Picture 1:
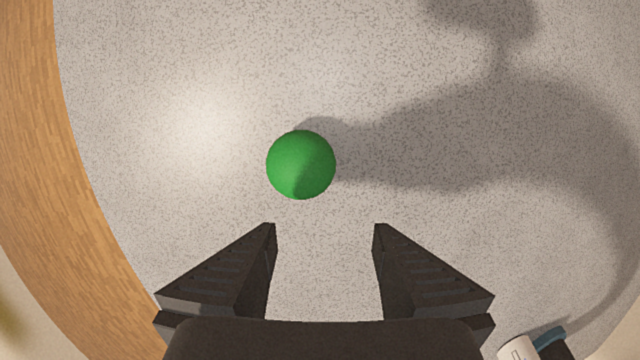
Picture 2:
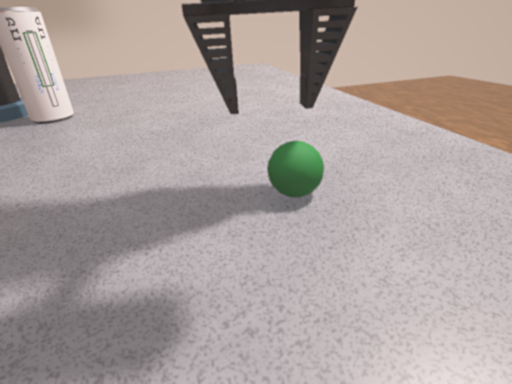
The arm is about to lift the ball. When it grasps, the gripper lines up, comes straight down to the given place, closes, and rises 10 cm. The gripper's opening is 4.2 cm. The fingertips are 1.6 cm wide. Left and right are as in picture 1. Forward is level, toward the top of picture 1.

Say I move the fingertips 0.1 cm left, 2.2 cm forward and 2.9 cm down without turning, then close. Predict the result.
A finger hits the ball on the way in.

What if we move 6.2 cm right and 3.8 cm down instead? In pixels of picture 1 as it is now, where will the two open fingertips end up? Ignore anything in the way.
[396, 197] and [460, 196]

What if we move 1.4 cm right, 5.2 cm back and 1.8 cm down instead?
[312, 288] and [381, 287]

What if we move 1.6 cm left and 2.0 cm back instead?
[249, 268] and [335, 271]
